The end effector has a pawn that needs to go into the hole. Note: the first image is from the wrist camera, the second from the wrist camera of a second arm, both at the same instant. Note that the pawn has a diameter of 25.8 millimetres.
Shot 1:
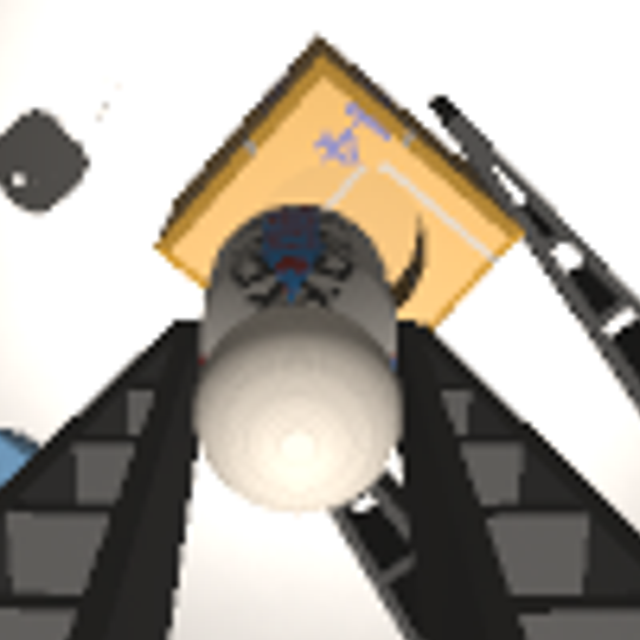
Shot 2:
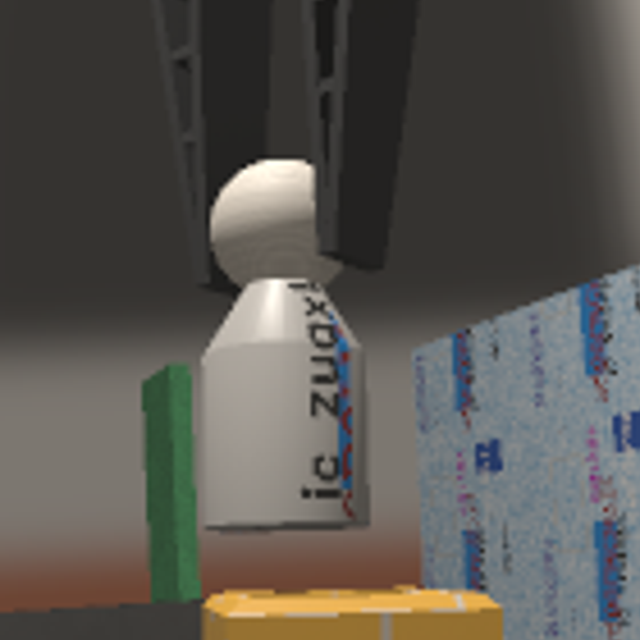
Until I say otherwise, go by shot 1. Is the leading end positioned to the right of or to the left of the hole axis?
left
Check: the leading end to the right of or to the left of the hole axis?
left
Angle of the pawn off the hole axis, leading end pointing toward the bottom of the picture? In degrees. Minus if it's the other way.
0
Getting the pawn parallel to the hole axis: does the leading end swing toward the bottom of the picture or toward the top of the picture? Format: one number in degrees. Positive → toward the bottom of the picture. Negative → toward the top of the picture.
0
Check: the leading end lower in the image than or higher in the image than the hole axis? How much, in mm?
lower, 3.7 mm
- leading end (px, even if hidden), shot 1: (298,291)
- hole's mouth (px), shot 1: (338,249)
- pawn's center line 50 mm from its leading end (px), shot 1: (298,414)
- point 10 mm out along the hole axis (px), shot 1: (340,266)
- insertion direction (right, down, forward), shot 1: [0.03, -0.24, 0.97]
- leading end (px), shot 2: (287,528)
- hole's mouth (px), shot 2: (333,593)
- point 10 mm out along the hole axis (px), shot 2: (331,528)
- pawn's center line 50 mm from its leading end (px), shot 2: (281,220)
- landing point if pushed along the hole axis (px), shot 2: (288,594)
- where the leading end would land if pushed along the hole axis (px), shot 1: (298,273)
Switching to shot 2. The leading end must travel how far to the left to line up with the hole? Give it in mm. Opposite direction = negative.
-6.9
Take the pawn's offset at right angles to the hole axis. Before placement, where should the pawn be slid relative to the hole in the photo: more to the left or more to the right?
It should be slid more to the right.
